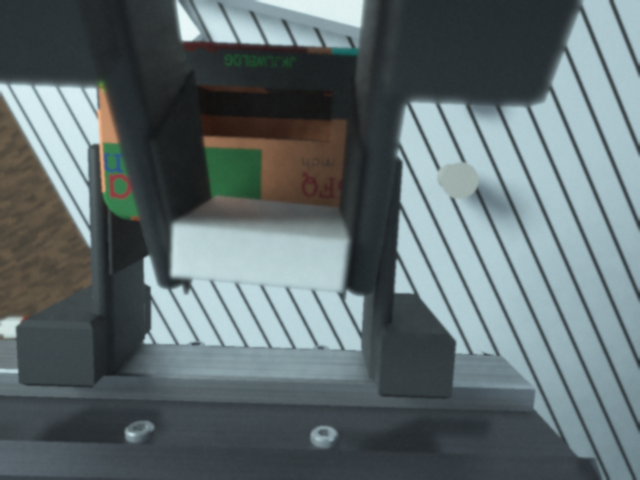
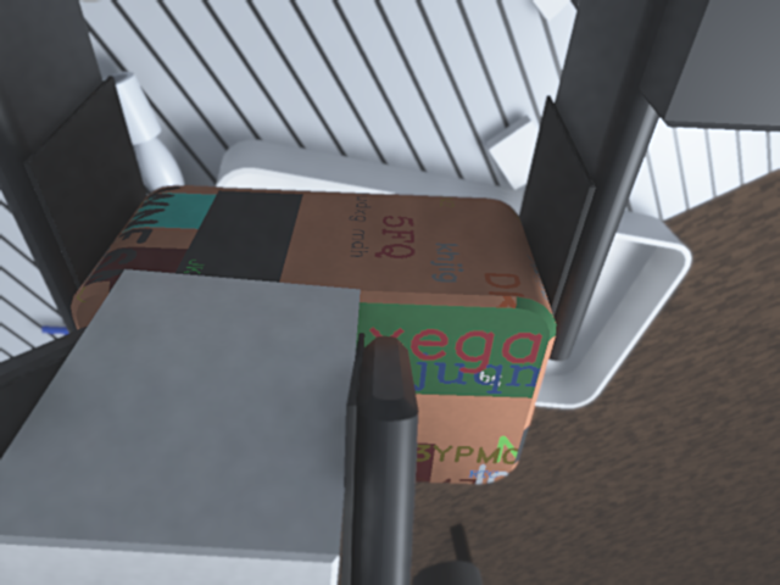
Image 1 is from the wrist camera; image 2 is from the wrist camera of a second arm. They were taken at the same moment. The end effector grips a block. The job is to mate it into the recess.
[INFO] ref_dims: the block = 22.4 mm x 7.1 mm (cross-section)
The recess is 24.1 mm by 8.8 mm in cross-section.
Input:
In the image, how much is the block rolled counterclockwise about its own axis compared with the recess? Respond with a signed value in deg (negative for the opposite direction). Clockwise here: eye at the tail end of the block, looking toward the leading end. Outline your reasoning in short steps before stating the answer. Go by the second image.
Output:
Across its leading end, its midline runs from (132, 296) to (357, 315)
Matched to the recess, that would run from (134, 301) to (358, 310)
So it's rolled about 3° clockwise
Final answer: -3

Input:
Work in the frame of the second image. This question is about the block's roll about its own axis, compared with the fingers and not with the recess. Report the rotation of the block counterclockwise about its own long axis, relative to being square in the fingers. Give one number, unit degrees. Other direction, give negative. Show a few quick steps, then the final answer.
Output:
Across its leading end, its midline runs from (132, 296) to (357, 315)
Square in the fingers, that would run from (134, 301) to (358, 310)
So it's rolled about 3° clockwise
Final answer: -3

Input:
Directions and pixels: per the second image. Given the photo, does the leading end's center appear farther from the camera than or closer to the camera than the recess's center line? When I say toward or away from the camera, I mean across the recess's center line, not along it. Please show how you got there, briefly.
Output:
Leading end at (246, 305), recess at (286, 424)
Gap along the axis ≈ 0.8 mm
Pushed straight in, it lands at (248, 301)
Its miss has a component of 111.8 px closer to the camera
Scale that way ≈ 6.3 px/mm
Offset = 111.8 / 6.3 = 17.7 mm
Final answer: Closer

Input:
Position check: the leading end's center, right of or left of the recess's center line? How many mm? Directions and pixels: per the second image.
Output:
7.2 mm left
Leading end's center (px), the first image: (276, 220)
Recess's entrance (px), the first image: (264, 113)
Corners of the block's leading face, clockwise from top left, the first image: (216, 195), (338, 207), (334, 244), (215, 233)
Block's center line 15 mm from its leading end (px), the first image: (268, 238)
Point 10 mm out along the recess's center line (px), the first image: (258, 111)
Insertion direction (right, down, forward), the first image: [-0.01, -0.22, 0.97]
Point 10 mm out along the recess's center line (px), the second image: (272, 498)
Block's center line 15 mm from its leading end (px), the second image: (207, 424)
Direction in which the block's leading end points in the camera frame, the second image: [0.01, -0.61, 0.79]
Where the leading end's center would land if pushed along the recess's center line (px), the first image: (276, 219)

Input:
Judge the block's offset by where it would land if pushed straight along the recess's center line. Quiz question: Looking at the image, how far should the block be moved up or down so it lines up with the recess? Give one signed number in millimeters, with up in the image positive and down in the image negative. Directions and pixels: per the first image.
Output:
+19.1 mm

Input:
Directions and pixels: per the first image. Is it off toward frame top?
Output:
No
